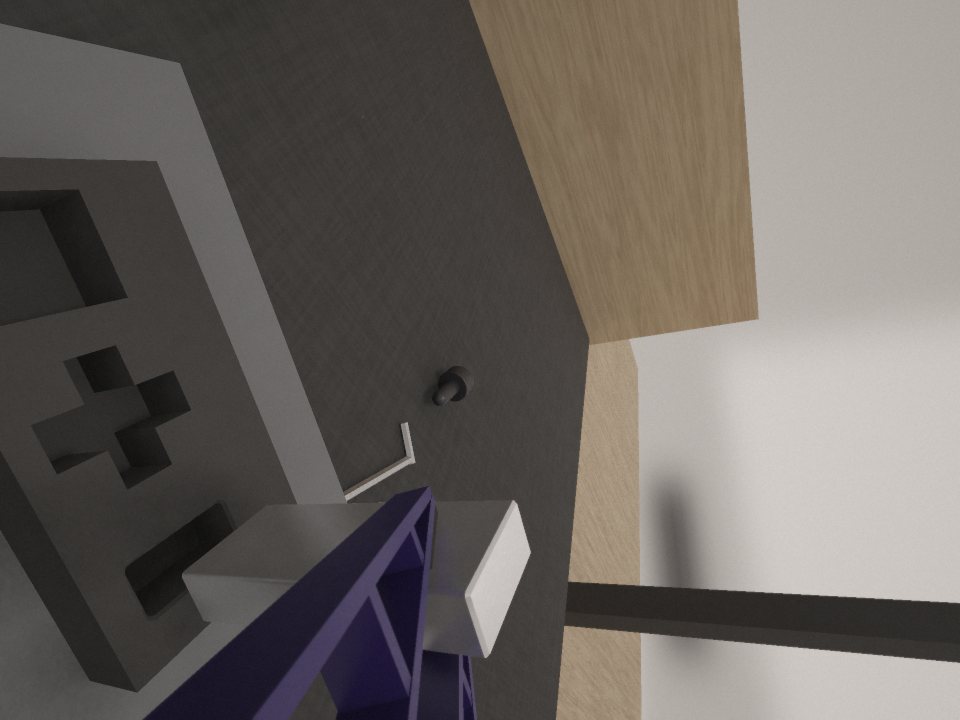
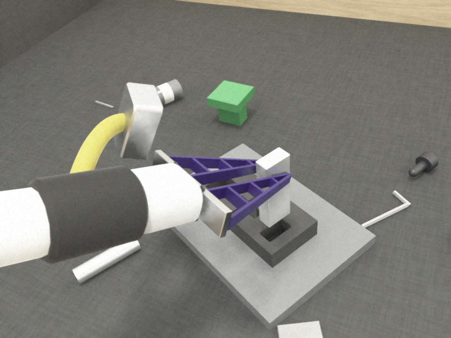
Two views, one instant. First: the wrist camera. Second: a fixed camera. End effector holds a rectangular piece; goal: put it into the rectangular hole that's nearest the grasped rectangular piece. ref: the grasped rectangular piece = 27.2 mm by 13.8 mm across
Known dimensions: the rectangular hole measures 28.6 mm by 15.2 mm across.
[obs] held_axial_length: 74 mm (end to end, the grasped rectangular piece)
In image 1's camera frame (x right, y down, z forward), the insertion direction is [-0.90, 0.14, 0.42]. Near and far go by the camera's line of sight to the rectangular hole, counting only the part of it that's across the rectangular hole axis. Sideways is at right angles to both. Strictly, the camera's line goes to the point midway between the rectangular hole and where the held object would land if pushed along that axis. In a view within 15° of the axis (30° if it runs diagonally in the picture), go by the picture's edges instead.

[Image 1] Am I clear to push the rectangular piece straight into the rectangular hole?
Yes. It's lined up and straight, so slide it straight in.
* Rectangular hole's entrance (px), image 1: (189, 555)
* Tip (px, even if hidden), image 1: (237, 558)
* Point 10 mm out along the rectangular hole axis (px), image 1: (214, 556)
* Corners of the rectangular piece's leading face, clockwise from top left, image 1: (182, 574), (266, 507), (282, 545), (204, 618)
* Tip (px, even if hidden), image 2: (275, 216)
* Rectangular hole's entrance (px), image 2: (275, 229)
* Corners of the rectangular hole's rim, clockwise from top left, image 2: (259, 232), (280, 217), (291, 226), (269, 241)
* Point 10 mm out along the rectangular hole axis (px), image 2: (275, 222)
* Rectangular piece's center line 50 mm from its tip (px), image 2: (273, 178)
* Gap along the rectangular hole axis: 19 mm
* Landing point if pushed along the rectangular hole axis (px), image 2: (275, 229)
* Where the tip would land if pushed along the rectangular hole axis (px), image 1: (189, 555)
